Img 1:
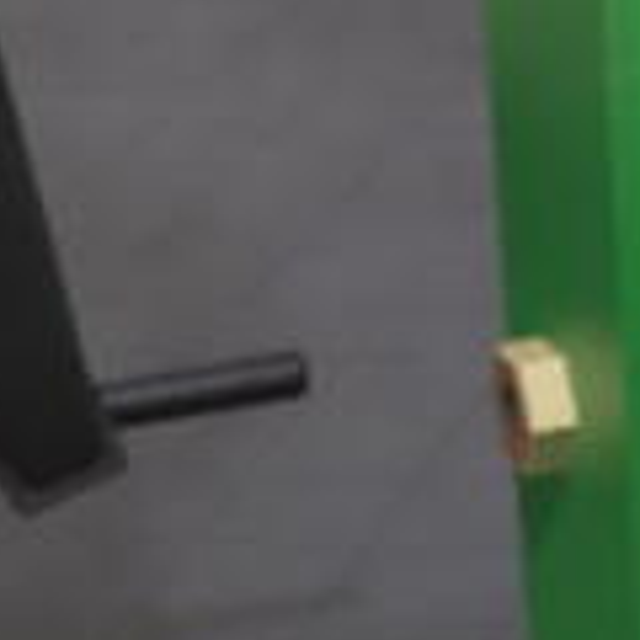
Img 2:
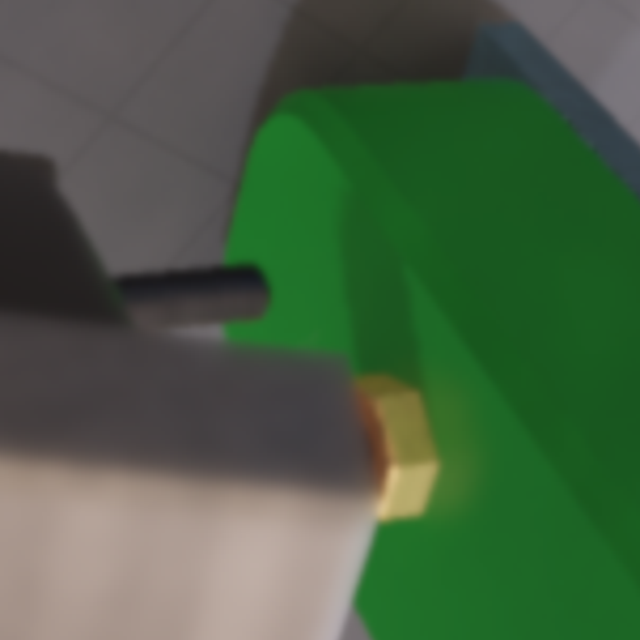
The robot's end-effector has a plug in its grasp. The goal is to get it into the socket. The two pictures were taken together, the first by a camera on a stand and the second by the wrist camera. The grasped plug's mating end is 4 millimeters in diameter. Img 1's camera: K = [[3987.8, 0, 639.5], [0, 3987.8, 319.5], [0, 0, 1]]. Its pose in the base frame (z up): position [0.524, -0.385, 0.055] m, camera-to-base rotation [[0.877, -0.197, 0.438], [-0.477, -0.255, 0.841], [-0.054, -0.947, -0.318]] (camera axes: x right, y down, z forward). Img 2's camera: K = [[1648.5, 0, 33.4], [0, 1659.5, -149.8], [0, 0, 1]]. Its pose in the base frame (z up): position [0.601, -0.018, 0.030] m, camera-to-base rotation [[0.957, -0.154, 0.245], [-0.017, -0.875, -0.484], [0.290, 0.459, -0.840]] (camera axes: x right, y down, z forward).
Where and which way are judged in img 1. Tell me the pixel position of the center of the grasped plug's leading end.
[305, 372]

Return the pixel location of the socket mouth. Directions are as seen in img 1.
[510, 410]

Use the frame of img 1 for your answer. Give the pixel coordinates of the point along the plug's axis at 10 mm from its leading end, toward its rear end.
[184, 392]

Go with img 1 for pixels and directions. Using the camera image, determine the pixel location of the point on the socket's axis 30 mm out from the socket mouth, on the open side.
[132, 473]

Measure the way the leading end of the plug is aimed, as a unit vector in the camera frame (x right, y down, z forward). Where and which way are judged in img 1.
[0.94, -0.16, 0.29]

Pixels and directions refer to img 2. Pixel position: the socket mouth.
[359, 448]

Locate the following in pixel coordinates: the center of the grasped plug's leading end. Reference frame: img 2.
[262, 290]

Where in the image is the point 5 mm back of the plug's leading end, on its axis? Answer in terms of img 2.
[197, 296]

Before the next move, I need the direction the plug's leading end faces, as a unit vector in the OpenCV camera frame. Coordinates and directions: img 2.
[0.95, -0.01, 0.31]

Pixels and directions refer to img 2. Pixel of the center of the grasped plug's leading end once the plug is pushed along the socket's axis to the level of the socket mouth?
[411, 275]

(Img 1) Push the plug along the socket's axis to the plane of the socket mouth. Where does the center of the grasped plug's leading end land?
[448, 349]

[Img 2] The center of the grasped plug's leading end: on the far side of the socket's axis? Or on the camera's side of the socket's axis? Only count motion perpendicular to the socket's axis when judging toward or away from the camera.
camera's side

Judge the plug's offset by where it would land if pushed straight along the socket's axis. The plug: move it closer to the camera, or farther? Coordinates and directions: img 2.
Farther

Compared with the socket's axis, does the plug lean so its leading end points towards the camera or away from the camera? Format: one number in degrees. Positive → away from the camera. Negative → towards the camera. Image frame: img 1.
0
